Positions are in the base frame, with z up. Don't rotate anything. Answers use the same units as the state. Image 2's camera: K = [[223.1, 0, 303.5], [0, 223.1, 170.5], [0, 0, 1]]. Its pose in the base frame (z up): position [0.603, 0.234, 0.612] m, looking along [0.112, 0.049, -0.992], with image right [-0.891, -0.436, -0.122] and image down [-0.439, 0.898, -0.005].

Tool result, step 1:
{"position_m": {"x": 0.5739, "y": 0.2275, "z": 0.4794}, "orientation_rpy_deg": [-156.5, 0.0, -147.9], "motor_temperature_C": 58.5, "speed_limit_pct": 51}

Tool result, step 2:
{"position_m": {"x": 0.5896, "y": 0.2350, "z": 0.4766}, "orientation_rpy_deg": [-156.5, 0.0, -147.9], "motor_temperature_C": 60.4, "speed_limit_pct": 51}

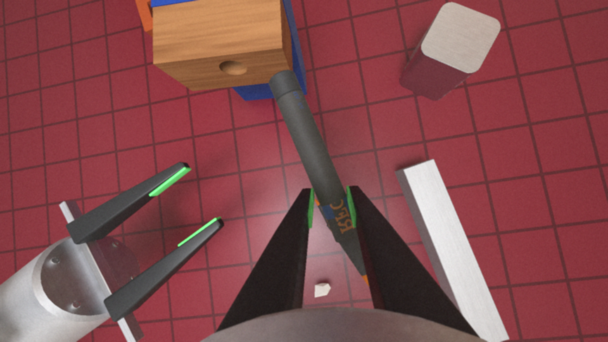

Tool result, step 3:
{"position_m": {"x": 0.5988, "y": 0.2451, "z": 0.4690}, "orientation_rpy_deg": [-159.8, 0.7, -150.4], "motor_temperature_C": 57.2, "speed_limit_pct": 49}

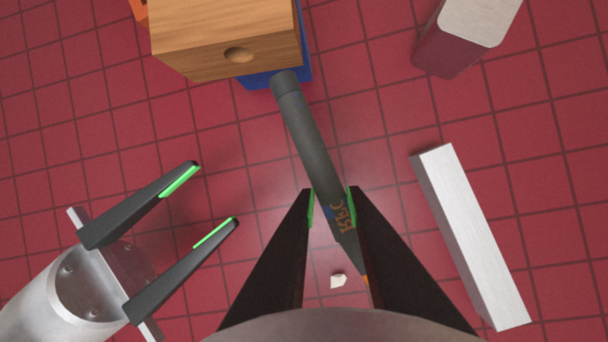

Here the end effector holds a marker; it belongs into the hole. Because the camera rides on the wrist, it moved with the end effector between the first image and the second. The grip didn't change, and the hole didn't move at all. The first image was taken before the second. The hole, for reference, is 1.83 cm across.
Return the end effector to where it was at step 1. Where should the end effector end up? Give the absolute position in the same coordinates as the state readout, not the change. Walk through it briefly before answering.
Now at {"x": 0.5988, "y": 0.2451, "z": 0.4690}
Move by {"x": -0.0249, "y": -0.0176, "z": 0.0104}
x: 0.5988 - 0.0249 = 0.5739
y: 0.2451 - 0.0176 = 0.2275
z: 0.4690 + 0.0104 = 0.4794
=> {"x": 0.5739, "y": 0.2275, "z": 0.4794}
